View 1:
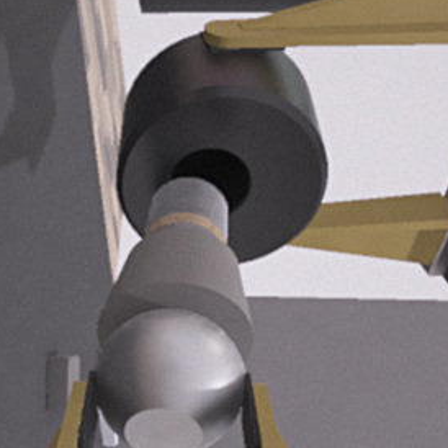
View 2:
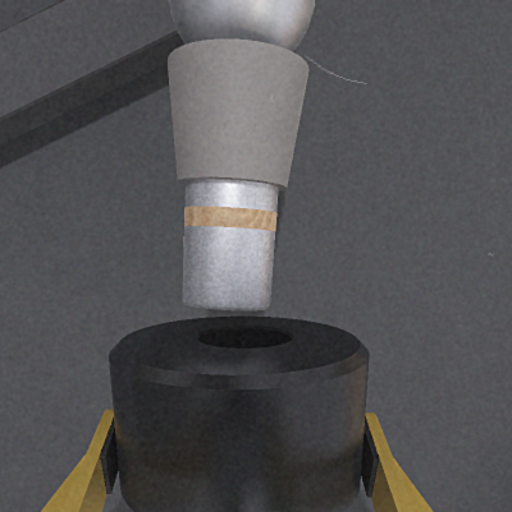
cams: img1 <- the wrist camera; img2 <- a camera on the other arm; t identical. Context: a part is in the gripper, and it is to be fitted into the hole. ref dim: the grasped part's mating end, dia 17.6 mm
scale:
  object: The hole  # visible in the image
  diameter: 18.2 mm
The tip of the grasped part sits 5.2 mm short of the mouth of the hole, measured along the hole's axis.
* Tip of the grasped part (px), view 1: (188, 210)
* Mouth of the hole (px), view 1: (209, 185)
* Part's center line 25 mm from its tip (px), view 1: (181, 278)
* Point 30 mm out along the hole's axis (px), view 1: (213, 272)
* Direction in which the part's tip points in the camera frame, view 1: [0.10, -0.68, 0.72]
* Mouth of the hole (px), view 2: (244, 335)
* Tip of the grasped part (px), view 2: (226, 305)
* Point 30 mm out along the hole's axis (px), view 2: (244, 171)
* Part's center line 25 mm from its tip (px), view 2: (232, 173)
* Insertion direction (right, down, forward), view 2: [0.01, 0.95, 0.32]
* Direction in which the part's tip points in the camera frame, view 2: [-0.06, 0.97, 0.24]
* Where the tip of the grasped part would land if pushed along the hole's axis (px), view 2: (226, 331)
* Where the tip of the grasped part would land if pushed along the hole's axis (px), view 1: (188, 197)
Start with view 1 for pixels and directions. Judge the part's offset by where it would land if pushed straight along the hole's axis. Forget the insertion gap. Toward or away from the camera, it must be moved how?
Toward the camera
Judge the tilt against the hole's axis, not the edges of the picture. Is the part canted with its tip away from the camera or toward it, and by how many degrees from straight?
Tip away from the camera, 4°
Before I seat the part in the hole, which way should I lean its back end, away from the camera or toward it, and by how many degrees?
Away from the camera, by 4 degrees.
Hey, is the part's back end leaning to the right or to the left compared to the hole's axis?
Left
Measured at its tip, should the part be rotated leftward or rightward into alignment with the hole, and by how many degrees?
Leftward, 4°
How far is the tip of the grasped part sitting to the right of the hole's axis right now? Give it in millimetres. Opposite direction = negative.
-4.9
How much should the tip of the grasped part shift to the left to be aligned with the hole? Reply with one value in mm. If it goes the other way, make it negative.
-4.9
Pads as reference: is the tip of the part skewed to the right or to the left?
Right
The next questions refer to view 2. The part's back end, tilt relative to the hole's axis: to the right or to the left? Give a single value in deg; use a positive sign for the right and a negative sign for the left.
4
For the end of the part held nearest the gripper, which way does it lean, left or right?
right
